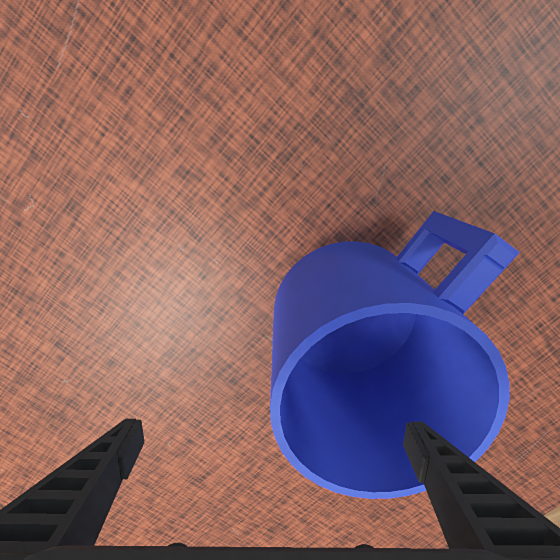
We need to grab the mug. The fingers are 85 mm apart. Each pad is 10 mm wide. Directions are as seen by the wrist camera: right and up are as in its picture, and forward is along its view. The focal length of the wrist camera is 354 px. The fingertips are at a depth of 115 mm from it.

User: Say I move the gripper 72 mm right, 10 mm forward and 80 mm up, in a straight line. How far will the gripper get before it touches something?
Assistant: About 34 mm
